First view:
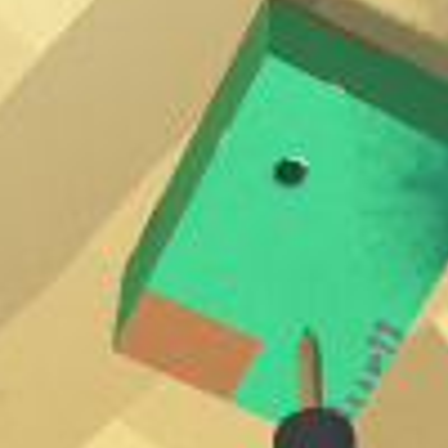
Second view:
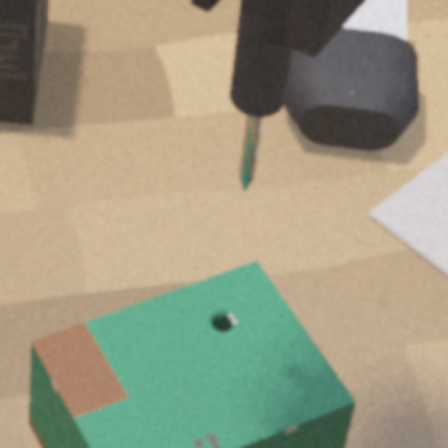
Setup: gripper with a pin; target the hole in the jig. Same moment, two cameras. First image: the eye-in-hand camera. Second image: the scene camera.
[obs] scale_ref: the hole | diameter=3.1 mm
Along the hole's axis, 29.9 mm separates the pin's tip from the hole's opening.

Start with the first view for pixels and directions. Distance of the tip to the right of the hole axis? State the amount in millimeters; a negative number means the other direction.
1.3
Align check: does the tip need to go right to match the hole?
no
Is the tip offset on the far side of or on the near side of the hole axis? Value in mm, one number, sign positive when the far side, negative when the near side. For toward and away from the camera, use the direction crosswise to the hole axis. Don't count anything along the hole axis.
1.9
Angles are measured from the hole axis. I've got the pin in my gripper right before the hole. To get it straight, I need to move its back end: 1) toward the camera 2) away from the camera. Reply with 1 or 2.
1
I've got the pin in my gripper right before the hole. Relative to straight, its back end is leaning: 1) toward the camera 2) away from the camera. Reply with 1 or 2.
2
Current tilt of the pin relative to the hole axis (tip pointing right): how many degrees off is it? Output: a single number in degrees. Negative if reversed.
-1
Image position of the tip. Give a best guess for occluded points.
(307, 328)
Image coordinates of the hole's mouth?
(290, 174)
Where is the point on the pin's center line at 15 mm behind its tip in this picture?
(312, 421)
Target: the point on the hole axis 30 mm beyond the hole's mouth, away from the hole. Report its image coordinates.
(292, 310)
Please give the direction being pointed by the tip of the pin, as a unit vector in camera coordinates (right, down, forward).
[-0.06, -0.58, 0.81]
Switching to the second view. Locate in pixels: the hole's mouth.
(222, 321)
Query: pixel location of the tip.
(244, 191)
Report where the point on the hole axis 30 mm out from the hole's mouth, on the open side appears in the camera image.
(243, 177)
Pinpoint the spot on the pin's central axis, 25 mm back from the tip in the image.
(262, 58)
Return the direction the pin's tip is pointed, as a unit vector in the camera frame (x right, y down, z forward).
[0.02, 0.71, 0.70]
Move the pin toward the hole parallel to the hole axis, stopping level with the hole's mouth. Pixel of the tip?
(223, 334)
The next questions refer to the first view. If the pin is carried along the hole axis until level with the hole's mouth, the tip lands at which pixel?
(304, 192)
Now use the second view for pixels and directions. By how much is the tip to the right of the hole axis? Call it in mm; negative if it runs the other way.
0.3
